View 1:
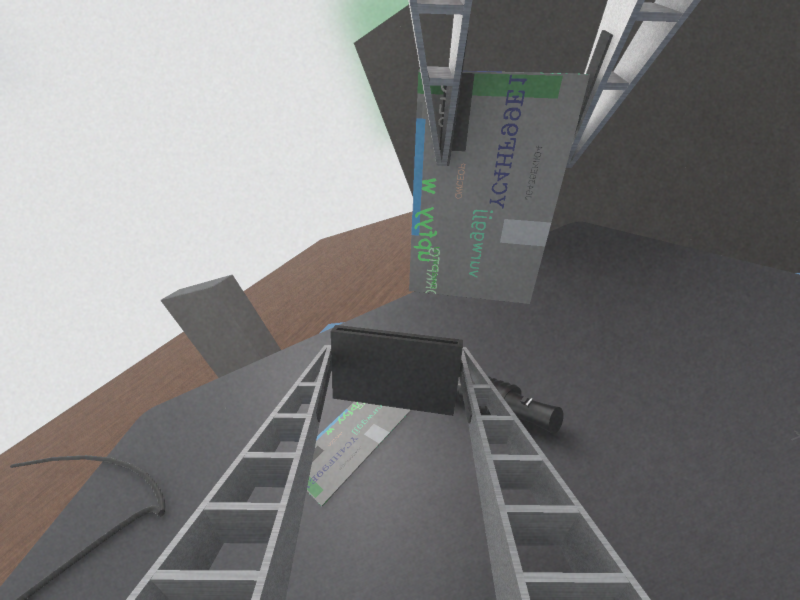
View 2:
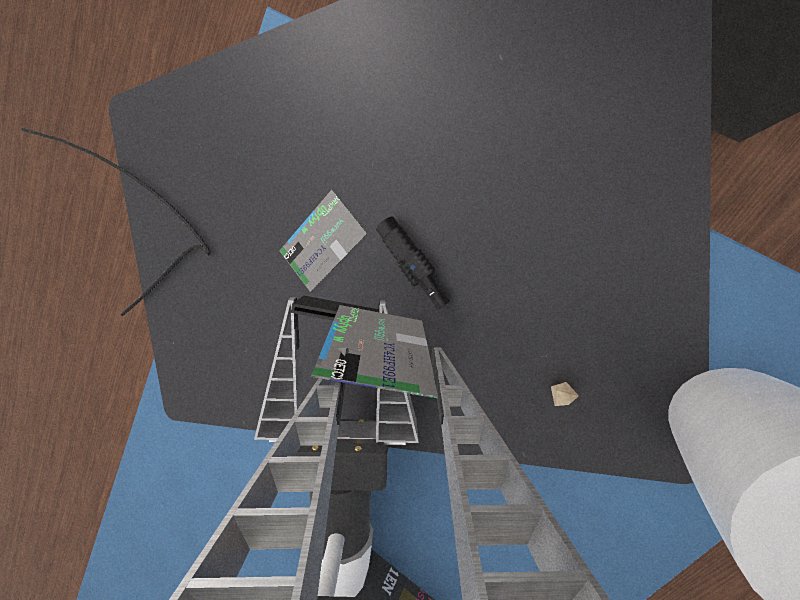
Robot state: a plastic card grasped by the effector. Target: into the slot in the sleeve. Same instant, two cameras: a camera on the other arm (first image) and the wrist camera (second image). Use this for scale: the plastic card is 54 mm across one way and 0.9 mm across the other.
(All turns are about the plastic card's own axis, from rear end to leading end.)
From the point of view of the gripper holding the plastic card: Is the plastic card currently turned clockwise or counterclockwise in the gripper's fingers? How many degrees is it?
Clockwise, 11 deg
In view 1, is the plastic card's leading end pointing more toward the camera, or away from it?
Away
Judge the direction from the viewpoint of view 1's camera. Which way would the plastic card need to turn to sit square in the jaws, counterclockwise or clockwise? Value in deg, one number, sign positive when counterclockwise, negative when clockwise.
11
